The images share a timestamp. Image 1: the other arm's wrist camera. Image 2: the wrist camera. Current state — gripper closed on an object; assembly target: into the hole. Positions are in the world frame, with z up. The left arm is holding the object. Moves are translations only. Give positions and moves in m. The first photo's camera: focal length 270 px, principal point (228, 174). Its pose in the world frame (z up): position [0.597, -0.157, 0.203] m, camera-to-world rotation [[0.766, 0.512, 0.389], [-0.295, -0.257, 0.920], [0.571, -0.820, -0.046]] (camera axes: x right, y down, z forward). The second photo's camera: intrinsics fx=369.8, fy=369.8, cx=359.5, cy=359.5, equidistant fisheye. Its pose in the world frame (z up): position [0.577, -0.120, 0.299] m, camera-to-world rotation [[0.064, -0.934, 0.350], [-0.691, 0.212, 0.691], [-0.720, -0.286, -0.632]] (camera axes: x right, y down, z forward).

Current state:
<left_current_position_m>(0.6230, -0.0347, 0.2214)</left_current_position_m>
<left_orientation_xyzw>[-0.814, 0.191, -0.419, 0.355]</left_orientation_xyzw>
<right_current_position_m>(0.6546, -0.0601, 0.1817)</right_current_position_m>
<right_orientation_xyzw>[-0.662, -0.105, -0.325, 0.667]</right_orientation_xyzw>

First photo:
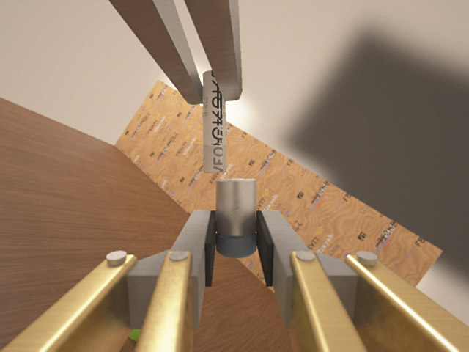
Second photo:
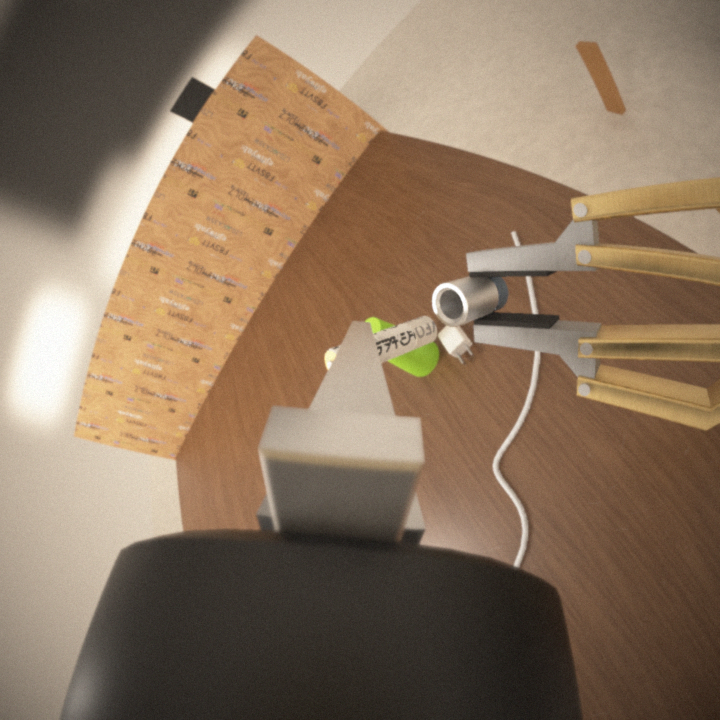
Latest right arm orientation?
[-0.662, -0.105, -0.325, 0.667]
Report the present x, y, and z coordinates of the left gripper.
(0.6230, -0.0347, 0.2214)
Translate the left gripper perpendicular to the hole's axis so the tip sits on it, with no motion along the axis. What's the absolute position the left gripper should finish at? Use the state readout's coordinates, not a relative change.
(0.6263, -0.0464, 0.2269)
